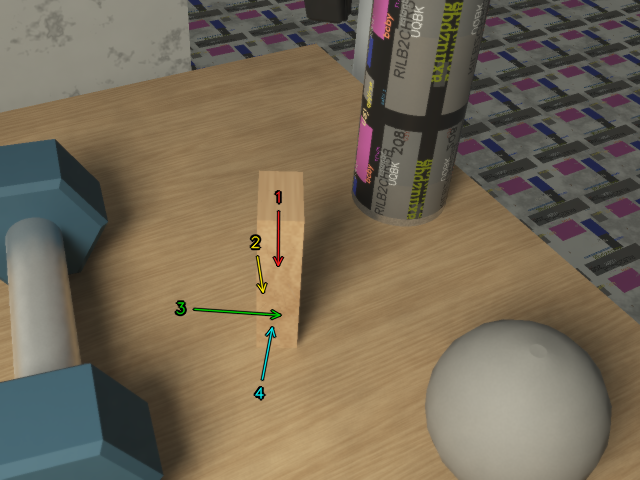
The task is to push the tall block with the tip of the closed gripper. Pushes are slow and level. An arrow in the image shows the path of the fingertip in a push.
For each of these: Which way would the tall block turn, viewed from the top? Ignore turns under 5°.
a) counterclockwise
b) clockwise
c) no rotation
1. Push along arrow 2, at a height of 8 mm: a
